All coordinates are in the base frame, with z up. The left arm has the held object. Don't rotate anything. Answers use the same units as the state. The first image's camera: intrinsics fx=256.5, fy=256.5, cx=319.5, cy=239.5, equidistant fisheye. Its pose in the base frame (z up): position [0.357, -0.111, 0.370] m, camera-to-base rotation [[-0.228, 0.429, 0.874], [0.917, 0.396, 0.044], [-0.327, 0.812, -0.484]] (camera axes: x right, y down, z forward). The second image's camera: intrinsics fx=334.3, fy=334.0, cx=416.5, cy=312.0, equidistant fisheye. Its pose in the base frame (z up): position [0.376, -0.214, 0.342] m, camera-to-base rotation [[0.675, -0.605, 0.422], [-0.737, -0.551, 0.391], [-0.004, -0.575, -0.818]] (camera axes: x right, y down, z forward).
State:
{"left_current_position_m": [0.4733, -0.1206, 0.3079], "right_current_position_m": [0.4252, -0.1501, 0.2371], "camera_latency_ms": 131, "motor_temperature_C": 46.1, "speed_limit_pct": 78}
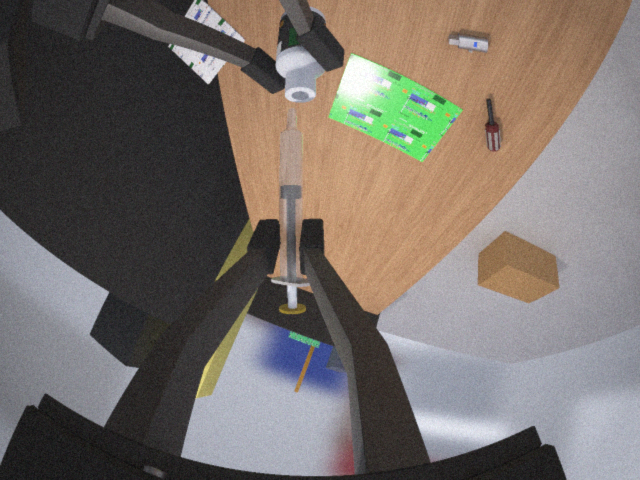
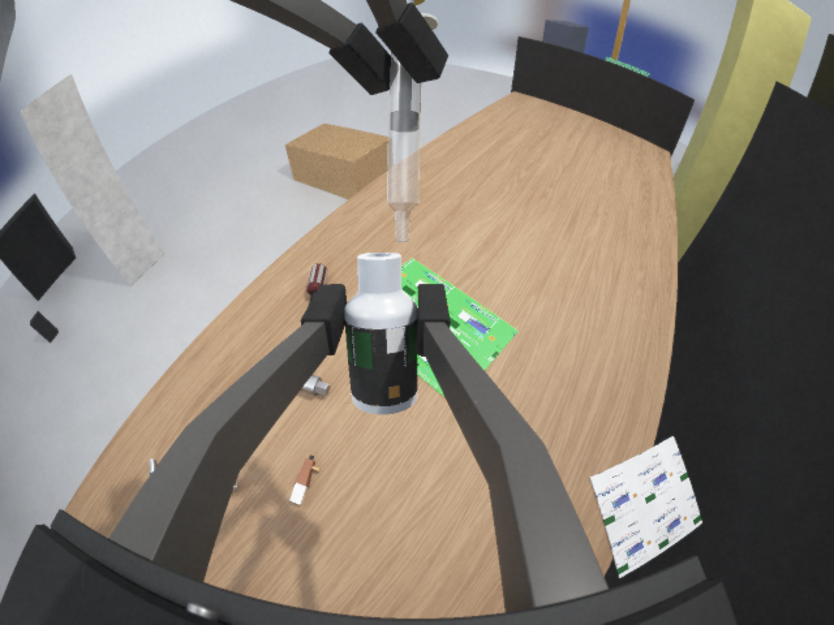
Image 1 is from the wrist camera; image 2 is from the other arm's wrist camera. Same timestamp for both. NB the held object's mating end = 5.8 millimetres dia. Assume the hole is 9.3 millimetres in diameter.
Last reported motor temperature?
46.1 C
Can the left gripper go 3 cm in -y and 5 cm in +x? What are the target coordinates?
[0.5233, -0.1506, 0.3079]
